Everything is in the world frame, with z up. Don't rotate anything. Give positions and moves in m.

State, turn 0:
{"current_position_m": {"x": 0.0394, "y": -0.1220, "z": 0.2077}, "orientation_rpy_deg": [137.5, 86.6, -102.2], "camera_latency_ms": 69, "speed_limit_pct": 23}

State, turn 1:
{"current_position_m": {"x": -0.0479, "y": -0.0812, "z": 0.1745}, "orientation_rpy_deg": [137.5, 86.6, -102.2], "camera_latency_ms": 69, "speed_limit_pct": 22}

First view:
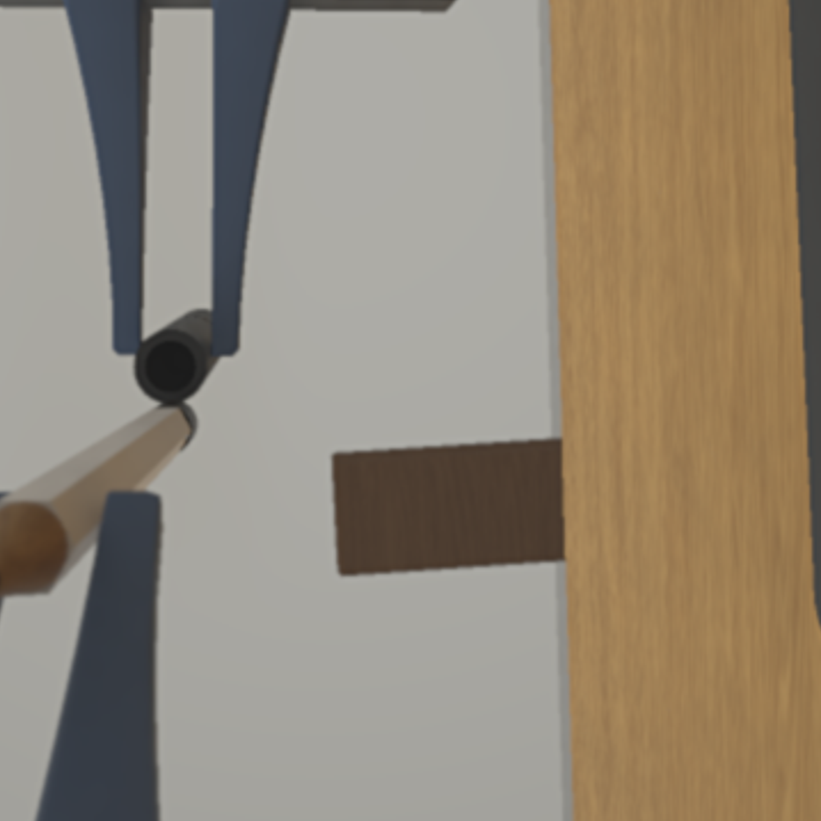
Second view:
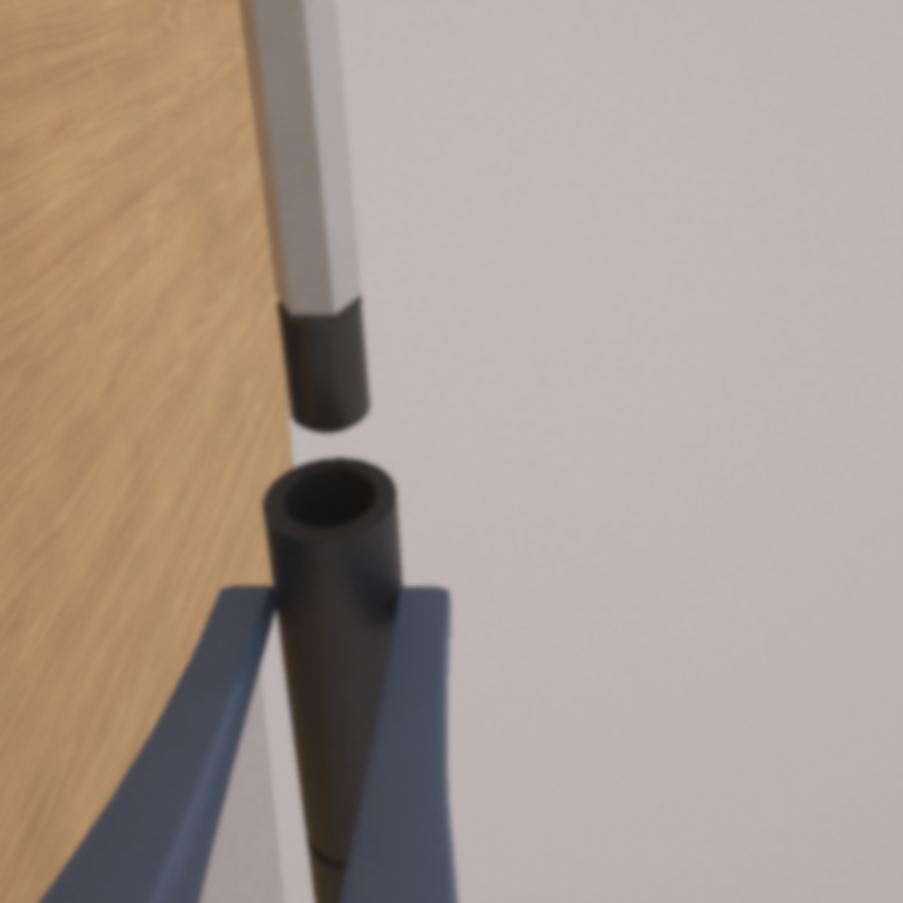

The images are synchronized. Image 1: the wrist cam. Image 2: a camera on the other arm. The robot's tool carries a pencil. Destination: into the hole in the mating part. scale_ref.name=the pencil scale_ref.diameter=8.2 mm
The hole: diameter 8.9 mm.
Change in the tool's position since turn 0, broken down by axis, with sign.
{"x": -0.0873, "y": 0.0408, "z": -0.0332}
